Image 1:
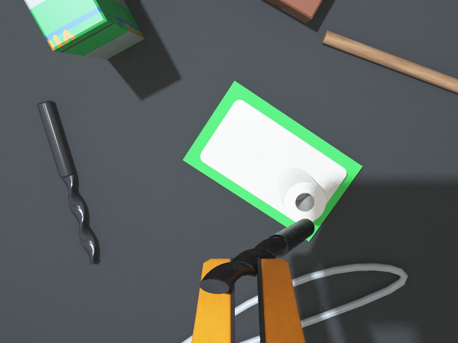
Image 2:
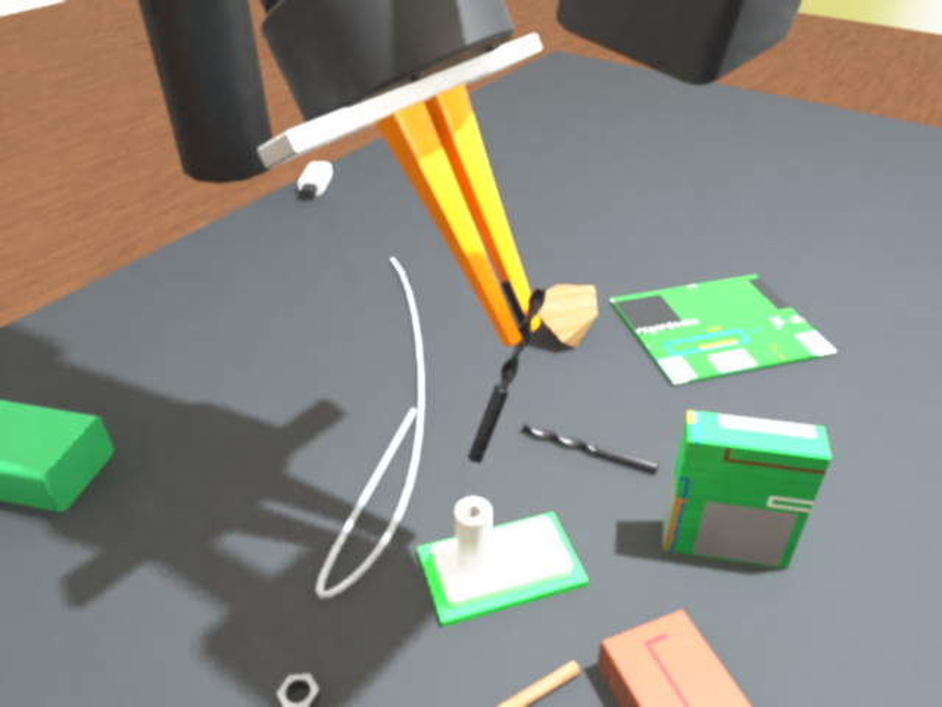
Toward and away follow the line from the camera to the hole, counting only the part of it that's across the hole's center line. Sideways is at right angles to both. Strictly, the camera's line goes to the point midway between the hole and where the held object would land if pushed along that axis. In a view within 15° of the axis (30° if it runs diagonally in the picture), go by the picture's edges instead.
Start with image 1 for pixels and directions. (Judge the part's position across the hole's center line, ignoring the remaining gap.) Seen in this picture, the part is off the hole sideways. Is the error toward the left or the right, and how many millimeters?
Toward the left, 4 mm
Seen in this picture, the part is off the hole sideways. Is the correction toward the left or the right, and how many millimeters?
Toward the right, 4 mm
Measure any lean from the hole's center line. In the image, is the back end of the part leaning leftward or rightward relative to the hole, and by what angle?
Leftward, 14.0°
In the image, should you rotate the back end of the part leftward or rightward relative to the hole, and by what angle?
Rightward, 14.0°
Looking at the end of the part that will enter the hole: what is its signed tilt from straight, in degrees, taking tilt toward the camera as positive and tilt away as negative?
-16.7°
